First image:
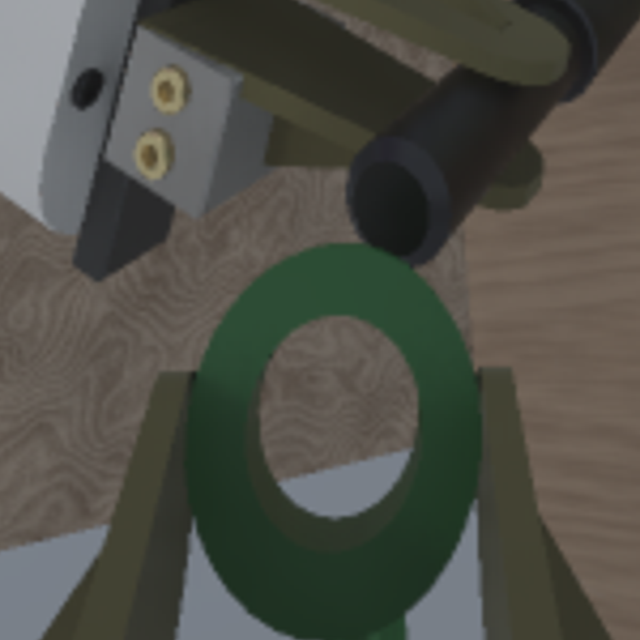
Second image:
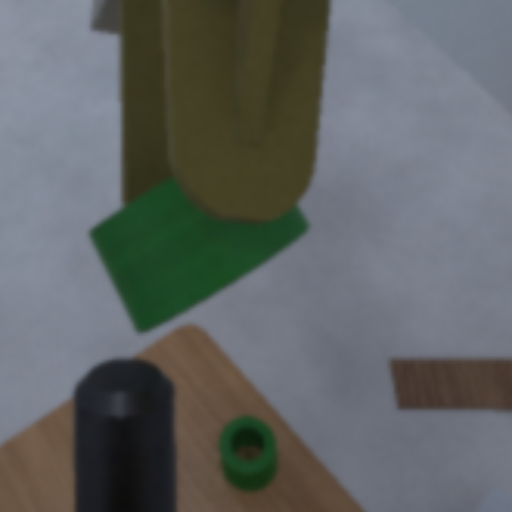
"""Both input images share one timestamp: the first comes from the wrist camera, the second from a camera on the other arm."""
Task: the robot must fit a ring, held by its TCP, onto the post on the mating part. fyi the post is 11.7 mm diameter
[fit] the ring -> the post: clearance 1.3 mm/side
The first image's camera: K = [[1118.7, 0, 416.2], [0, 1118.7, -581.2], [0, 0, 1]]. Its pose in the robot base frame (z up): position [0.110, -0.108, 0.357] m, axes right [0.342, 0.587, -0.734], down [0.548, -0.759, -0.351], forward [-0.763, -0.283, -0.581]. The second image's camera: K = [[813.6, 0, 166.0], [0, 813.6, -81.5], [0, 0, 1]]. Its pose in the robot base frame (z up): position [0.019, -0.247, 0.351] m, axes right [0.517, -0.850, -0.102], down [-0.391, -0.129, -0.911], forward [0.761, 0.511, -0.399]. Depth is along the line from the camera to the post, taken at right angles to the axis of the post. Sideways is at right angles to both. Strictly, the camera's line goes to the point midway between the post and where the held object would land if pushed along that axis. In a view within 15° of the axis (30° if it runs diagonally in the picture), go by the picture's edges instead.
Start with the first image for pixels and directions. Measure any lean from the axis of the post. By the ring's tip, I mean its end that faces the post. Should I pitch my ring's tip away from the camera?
No.
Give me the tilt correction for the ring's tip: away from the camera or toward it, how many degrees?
Toward the camera, 33.2°
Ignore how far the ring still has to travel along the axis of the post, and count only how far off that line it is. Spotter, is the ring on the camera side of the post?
No
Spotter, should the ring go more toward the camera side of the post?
Yes
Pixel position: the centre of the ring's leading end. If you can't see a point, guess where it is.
(338, 407)
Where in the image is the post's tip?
(390, 208)
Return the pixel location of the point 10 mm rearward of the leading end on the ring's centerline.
(335, 424)
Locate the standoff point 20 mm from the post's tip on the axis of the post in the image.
(292, 312)
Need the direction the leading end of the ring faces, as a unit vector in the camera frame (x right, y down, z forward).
[-0.03, 0.58, 0.81]
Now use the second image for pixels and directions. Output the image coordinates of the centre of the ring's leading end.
(225, 279)
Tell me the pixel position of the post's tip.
(124, 374)
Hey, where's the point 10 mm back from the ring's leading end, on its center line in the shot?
(184, 202)
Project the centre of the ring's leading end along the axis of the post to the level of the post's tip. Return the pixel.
(226, 362)
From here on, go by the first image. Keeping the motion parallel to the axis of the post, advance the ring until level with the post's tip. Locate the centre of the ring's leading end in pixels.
(383, 349)
